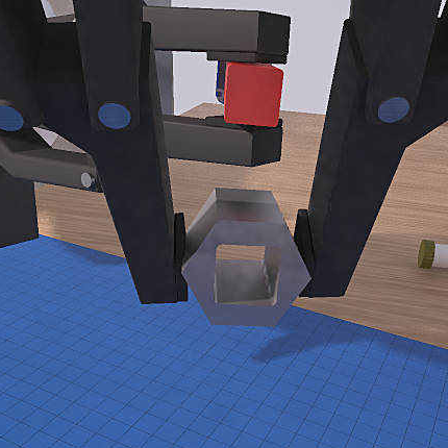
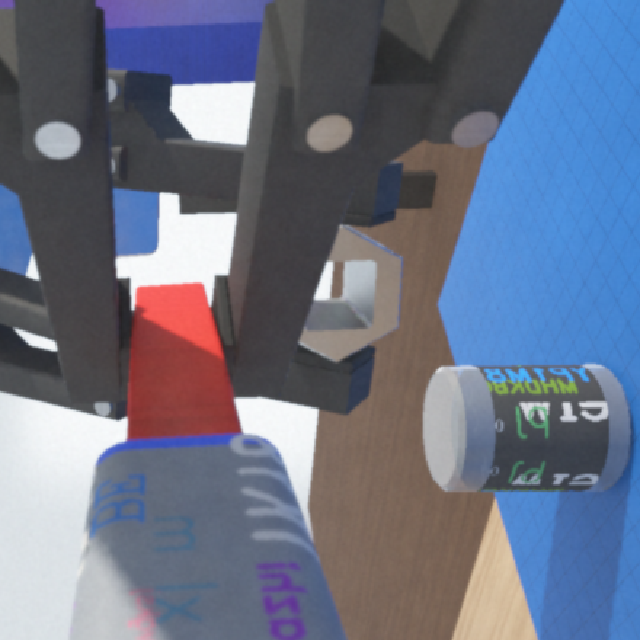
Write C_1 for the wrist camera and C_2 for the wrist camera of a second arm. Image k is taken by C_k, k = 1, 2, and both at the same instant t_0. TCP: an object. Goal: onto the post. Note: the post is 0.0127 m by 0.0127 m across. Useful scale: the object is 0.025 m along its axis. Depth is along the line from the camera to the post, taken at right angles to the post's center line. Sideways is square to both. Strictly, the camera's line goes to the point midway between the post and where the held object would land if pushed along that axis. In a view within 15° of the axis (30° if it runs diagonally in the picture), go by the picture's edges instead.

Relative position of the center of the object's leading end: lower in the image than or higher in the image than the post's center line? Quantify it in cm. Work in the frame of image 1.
Lower, 3.18 cm
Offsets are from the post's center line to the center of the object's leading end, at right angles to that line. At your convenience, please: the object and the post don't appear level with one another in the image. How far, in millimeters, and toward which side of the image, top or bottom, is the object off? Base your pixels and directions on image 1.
Toward the bottom, 31.8 mm
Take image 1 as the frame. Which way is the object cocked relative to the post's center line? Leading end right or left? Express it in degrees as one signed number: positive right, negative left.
-1.9
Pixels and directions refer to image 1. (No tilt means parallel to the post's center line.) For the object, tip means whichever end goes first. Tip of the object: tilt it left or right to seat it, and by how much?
Right by 1.9°
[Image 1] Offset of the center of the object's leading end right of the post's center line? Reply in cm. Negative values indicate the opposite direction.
-0.33
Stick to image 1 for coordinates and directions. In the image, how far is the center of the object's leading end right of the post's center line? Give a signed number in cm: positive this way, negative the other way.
-0.33
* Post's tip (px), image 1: (253,96)
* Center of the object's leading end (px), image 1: (239,234)
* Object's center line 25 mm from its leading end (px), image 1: (247,275)
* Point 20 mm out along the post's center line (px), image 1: (258,105)
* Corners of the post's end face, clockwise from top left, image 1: (228,64), (284,69), (277,127), (223,122)
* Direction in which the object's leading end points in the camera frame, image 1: [-0.06, -0.41, 0.91]
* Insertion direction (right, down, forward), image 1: [-0.03, -0.40, 0.92]
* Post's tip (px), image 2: (171,317)
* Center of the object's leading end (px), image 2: (339,296)
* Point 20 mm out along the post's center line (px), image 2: (168,289)
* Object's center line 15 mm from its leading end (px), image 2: (323,279)
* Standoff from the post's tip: 0.49 cm
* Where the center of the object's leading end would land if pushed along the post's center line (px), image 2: (345,303)
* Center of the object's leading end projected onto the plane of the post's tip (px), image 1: (239,228)
